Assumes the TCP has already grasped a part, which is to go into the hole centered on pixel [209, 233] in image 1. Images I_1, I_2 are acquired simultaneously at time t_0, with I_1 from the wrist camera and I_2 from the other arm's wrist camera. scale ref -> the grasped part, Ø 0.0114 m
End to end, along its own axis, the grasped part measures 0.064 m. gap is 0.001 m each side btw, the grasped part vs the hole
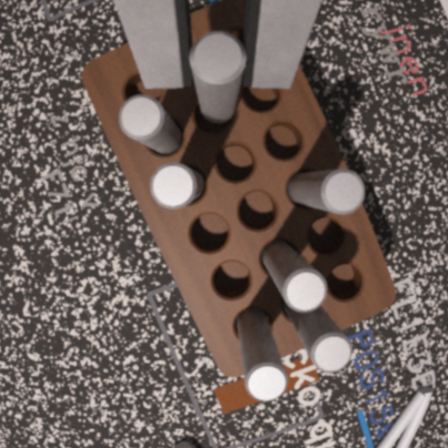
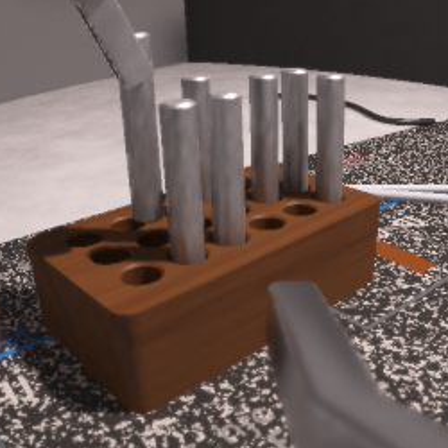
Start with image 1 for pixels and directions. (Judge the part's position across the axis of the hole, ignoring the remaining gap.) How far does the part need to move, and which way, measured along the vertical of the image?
43.2 mm toward the bottom
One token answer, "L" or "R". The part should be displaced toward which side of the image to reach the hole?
L
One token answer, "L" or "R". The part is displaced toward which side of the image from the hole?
R
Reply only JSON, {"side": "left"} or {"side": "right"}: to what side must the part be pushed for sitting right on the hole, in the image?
{"side": "left"}
